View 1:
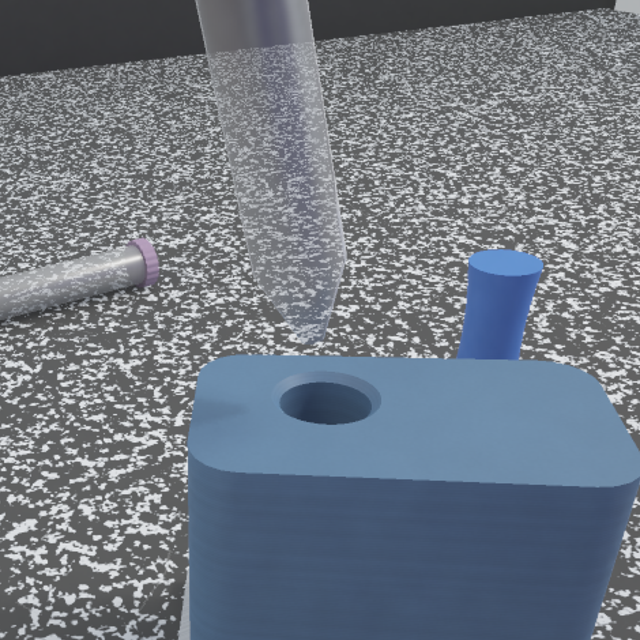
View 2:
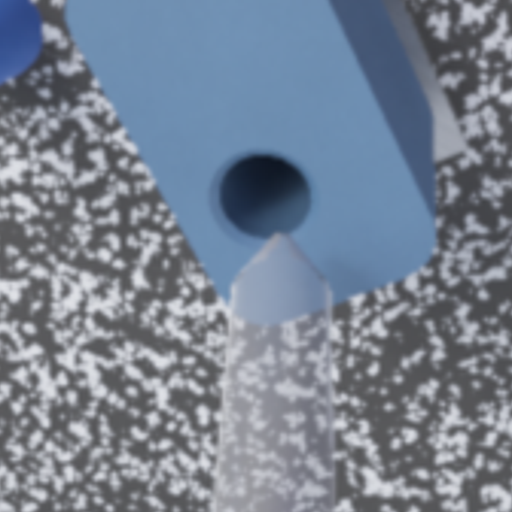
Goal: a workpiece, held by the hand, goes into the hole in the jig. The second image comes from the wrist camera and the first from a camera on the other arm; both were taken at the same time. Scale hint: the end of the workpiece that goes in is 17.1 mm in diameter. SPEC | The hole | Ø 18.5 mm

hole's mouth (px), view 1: (325, 396)
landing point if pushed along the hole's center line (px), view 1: (308, 406)
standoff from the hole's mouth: 15 mm
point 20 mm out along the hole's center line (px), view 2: (249, 245)
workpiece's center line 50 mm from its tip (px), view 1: (263, 70)
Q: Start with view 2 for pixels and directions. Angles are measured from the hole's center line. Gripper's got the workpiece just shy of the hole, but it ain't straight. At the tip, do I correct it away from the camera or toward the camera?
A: Away
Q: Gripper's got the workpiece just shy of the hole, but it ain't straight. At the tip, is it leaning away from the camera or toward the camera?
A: Toward
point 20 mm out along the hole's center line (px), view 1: (333, 306)
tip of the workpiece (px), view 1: (312, 339)
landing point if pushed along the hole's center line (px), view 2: (291, 208)
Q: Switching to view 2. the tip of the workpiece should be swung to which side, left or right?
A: right
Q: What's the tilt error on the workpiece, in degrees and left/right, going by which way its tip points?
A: 8.2° left
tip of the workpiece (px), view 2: (282, 241)
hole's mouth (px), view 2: (264, 200)
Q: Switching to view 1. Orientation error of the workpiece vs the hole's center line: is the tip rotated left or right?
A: right
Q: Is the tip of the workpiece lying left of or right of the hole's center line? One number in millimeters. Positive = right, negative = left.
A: -3
